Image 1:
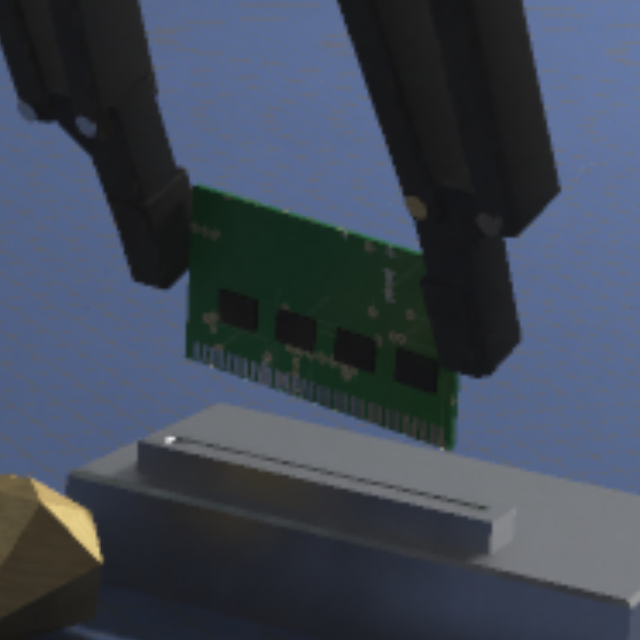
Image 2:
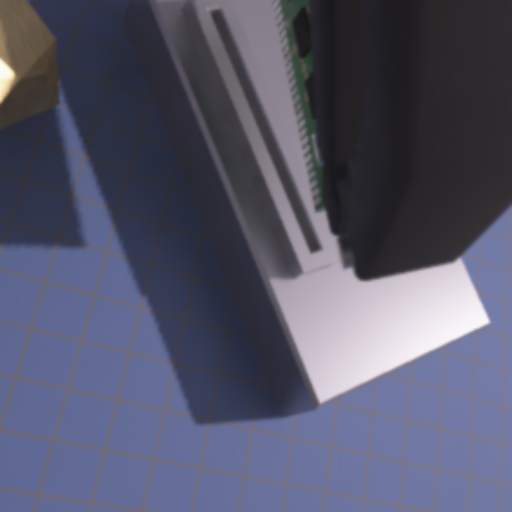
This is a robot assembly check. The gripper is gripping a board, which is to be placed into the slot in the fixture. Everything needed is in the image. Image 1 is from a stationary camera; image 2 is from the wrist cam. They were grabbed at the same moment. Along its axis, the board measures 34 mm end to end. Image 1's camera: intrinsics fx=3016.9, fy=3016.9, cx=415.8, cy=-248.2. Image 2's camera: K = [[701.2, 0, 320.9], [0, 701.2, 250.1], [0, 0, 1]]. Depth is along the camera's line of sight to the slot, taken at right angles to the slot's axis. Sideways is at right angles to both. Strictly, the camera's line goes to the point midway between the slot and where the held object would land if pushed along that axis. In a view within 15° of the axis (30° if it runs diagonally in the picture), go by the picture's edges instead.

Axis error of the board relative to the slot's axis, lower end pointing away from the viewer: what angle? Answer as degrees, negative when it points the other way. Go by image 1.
6.1

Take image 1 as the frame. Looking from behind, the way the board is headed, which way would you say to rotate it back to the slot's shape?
Counterclockwise.

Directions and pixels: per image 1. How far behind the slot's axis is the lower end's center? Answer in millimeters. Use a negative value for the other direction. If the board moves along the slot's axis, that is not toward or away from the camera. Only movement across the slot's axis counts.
5.9

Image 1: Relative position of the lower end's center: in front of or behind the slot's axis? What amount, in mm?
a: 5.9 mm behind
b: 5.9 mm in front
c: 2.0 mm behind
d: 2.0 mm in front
a

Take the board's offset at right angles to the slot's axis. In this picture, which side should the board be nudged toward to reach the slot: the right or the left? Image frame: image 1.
It should be nudged toward the right.

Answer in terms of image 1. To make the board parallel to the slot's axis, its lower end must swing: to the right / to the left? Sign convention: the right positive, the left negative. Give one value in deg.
-1.6

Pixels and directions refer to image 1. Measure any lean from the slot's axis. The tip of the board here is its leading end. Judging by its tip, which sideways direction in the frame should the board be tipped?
Left
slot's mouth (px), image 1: (323, 473)
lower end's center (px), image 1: (315, 402)
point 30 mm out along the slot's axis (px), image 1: (337, 312)
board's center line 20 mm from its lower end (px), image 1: (321, 299)
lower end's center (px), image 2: (291, 81)
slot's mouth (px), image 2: (264, 126)
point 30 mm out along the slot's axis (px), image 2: (322, 59)
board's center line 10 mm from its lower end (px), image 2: (307, 59)
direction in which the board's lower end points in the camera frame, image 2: [-0.38, 0.25, 0.89]
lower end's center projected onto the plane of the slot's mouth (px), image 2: (271, 105)
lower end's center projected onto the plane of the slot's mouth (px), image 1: (310, 462)
